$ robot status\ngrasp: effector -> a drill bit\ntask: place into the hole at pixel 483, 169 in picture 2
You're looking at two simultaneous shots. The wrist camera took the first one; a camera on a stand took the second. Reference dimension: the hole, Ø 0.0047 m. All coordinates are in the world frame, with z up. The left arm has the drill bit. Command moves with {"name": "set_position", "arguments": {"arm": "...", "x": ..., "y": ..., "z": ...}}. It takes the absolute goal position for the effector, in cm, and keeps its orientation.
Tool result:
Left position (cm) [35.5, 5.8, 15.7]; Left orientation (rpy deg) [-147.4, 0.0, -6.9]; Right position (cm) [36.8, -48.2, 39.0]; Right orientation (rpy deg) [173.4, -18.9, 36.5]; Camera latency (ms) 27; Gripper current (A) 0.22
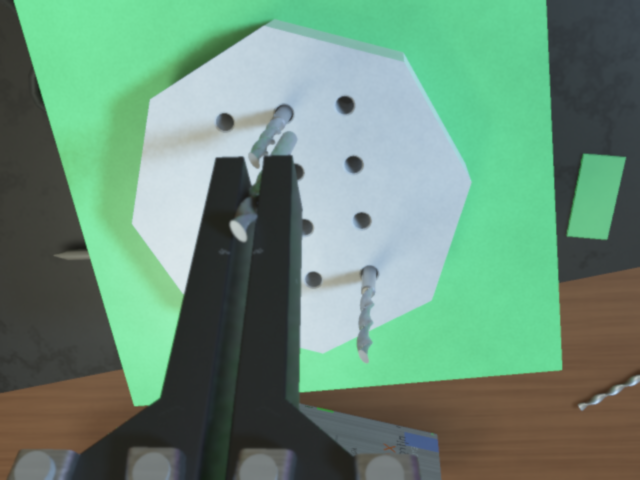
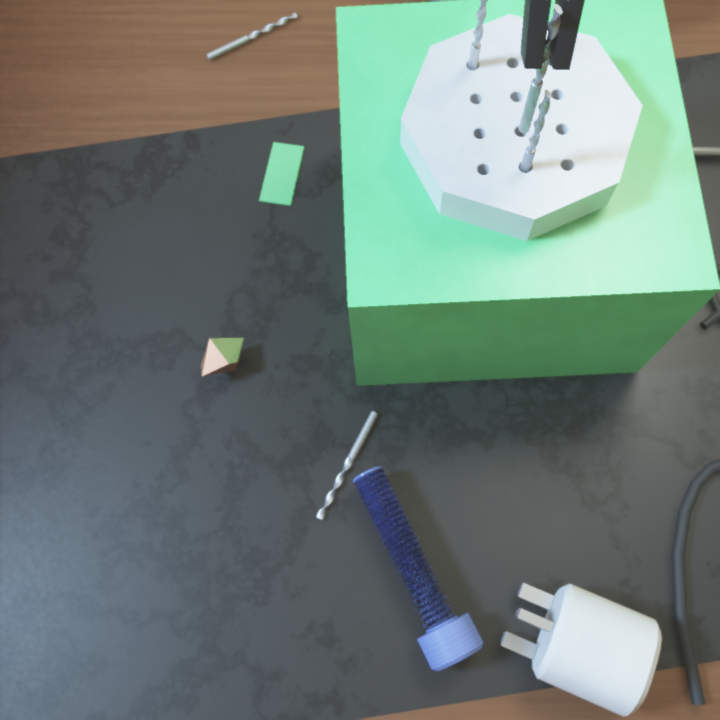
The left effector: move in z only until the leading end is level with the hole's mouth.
{"name": "set_position", "arguments": {"arm": "left", "x": 35.5, "y": 5.8, "z": 13.5}}

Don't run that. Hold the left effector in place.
{"name": "set_position", "arguments": {"arm": "left", "x": 35.5, "y": 5.8, "z": 15.7}}
